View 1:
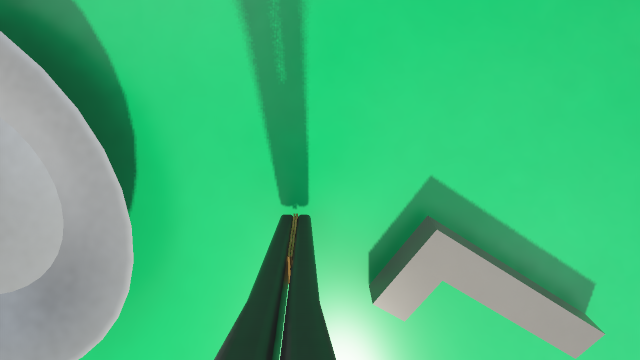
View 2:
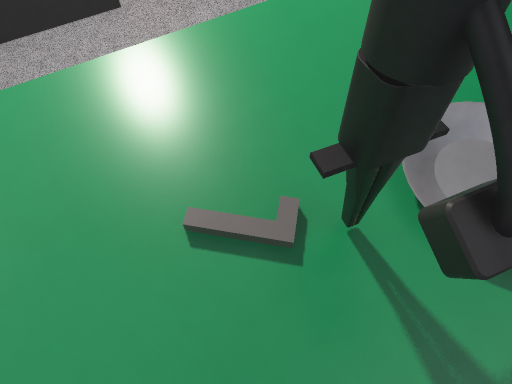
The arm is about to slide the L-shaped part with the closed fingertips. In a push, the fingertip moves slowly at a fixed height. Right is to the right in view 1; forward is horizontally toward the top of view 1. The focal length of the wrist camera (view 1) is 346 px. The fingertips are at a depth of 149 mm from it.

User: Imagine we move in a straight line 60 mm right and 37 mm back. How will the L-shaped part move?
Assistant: It slides, and turns counterclockwise by about 15° (seen from above).

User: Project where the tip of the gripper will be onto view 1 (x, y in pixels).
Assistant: (426, 296)

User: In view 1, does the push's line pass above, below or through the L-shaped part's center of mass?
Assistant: Below it

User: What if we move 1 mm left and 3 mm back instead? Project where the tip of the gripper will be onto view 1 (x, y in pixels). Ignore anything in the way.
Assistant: (294, 232)

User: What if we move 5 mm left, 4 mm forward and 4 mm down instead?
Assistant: (284, 212)

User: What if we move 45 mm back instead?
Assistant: (298, 310)

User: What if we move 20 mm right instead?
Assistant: (342, 225)
